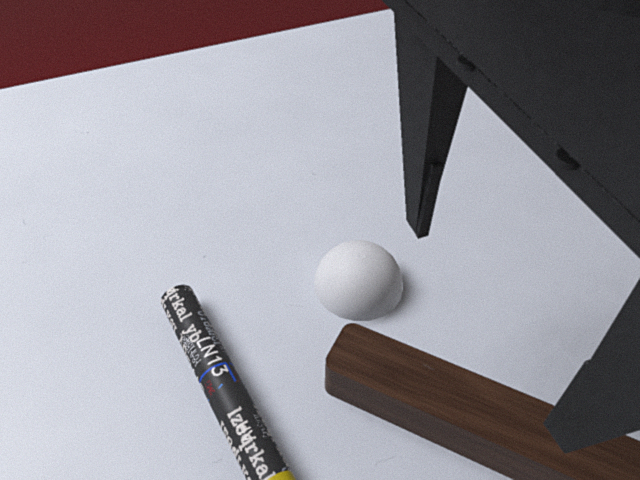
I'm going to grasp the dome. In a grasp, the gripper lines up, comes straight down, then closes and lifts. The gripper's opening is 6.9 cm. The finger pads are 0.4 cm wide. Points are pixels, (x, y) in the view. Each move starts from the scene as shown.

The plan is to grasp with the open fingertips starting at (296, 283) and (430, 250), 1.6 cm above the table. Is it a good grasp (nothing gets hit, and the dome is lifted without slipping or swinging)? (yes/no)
no

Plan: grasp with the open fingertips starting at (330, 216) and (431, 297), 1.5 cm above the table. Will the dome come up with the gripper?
No.
